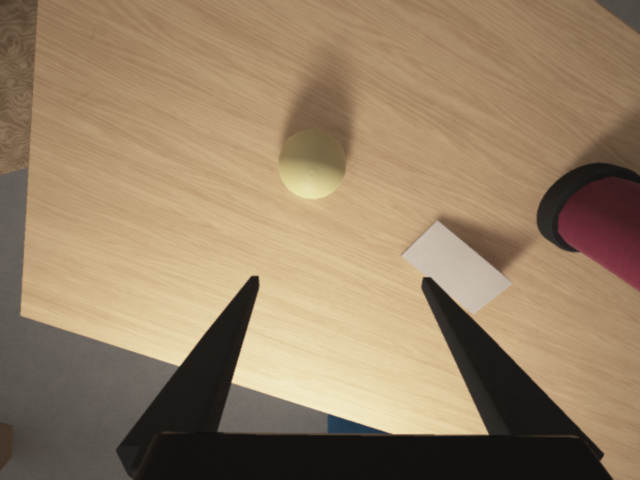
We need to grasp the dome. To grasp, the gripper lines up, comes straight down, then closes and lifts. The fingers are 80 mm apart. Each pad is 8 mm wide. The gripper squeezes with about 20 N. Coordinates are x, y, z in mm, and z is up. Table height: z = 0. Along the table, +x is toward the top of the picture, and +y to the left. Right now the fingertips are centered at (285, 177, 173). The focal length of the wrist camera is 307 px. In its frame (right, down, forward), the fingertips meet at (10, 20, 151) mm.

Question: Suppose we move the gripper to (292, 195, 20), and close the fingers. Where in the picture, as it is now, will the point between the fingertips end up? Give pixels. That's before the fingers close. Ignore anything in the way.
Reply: (311, 180)

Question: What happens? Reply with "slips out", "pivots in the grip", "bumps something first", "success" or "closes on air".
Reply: slips out
